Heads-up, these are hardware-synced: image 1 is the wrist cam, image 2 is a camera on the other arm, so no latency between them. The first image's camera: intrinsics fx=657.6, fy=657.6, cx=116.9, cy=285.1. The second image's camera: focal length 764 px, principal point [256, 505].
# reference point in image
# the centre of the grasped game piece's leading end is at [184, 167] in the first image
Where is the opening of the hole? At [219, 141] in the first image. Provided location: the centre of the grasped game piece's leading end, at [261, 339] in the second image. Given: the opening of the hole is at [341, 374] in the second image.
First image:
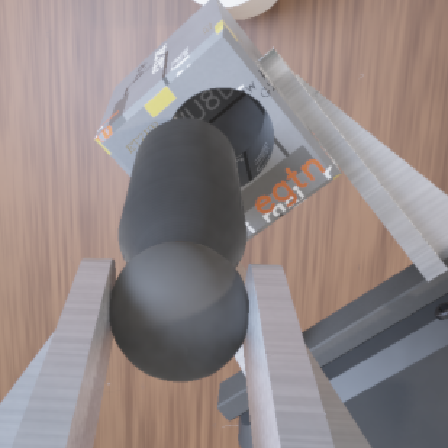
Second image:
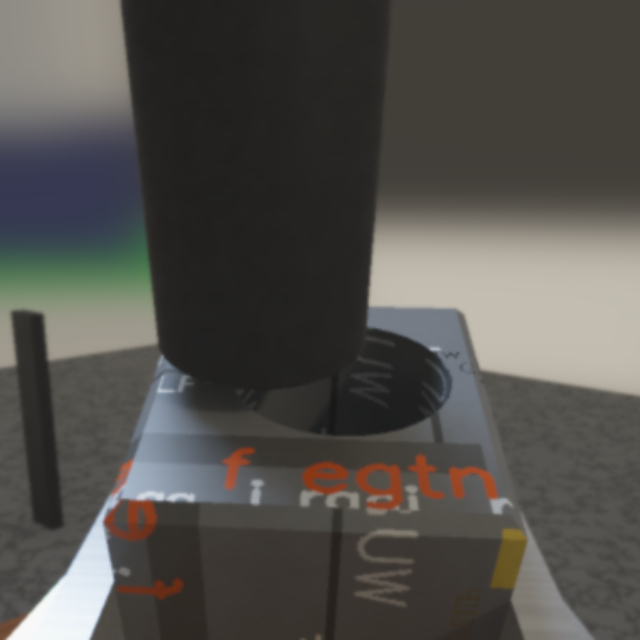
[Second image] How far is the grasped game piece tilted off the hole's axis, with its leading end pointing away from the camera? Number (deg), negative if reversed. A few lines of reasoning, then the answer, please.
Leading end at [261, 339]
20 mm back along its center line: [258, 127]
If it were straight, that would be at [259, 128]
The difference has a component of 0.8 px farther from the camera
At about 3.11 px/mm, that's 0.8 / 3.11 = 0.3 mm
Its rear end leans asin(0.3 / 20) = 1° that way, so its leading end points closer to the camera
Final answer: -1
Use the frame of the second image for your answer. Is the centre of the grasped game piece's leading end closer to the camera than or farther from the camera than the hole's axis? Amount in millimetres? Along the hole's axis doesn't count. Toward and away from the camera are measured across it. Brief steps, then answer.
The second image: leading end at [261, 339], hole at [341, 374]
The first image: leading end at [184, 167], hole at [219, 141]
Let g be the gap along the axis, d the offset away from the second image's camera, and s the offset to the right in the second image
s ≈ -8.3 mm
In the second image it looks 3.1 mm out along the axis: 0.87 g + 0.5 d + 0.03 s = 3.1
In the first image it looks 4.0 mm out along the axis: 0.31 g - 0.8 d - 0.51 s = 4.0
Solving: g = 3.0 mm, d = 1.5 mm
Final answer: Farther, 1.5 mm
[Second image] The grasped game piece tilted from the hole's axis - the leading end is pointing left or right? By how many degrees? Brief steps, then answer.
Leading end at [261, 339]
20 mm back along its center line: [258, 127]
If it were straight, that would be at [259, 128]
The difference has a component of 1.1 px left
At about 11.61 px/mm, that's 1.1 / 11.61 = 0.1 mm
Its rear end leans asin(0.1 / 20) = 0° that way
Final answer: 0°
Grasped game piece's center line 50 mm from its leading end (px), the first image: [179, 286]
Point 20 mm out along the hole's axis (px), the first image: [224, 176]
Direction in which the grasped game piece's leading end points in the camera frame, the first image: [0.10, -0.50, 0.86]
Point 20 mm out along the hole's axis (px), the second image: [354, 171]
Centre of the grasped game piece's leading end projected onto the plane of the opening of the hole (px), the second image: [261, 365]
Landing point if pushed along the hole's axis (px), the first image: [184, 162]
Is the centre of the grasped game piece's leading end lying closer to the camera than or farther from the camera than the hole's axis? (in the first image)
Farther
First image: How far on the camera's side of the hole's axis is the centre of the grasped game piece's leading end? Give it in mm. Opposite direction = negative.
-3.8
